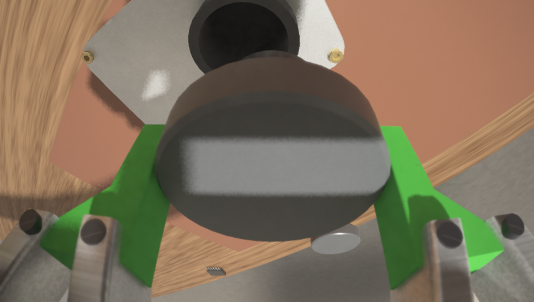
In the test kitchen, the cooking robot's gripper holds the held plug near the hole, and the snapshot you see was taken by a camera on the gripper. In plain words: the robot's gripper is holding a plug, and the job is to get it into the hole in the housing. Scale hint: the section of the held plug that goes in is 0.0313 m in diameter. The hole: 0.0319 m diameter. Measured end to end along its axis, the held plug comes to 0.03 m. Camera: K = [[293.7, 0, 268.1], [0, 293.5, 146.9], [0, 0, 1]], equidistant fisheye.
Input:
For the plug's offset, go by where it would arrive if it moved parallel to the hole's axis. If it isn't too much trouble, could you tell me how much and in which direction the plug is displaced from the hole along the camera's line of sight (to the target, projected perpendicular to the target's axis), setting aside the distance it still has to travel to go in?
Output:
3.6 mm toward the camera

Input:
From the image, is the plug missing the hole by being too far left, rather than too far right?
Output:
No

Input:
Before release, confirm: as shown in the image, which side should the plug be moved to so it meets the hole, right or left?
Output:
Left

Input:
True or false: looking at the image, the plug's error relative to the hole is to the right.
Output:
True
